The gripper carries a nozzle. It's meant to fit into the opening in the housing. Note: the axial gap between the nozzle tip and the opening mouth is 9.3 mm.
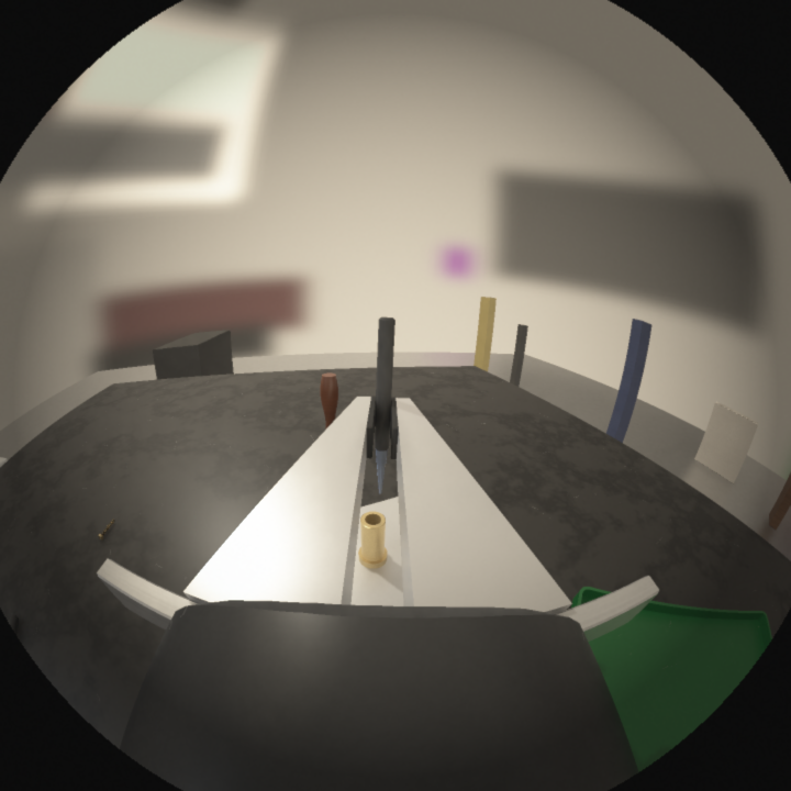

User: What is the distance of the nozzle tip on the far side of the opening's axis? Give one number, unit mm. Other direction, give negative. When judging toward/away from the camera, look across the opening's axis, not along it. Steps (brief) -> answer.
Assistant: Leading end at (380, 493), opening at (373, 519)
Gap along the axis ≈ 9.3 mm
Pushed straight in, it lands at (379, 505)
Its miss has a component of 14.5 px farther from the camera
Scale that way ≈ 1.16 px/mm
Offset = 14.5 / 1.16 = 12.5 mm
So: 12.5
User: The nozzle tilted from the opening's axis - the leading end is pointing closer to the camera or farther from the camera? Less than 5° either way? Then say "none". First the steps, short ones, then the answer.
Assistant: If it were straight, the nozzle would be seen about 50° from end-on
It's seen about 51° from end-on
Its top leans 51 - 50 = 1° farther from the camera, so its leading end points closer to the camera
So: none
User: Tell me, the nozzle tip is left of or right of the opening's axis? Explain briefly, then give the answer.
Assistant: Leading end at (380, 493), opening at (373, 519)
Gap along the axis ≈ 9.3 mm
Pushed straight in, it lands at (379, 505)
Its miss has a component of 6.6 px right
Scale that way ≈ 1.73 px/mm
Offset = 6.6 / 1.73 = 3.8 mm
So: right
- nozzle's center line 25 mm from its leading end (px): (381, 457)
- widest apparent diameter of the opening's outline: 16 px
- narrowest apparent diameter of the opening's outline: 11 px
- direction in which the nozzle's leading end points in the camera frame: [-0.05, 0.94, 0.32]
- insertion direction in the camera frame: [-0.05, 0.94, 0.34]
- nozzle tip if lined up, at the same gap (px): (373, 507)
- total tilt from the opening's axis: 1°
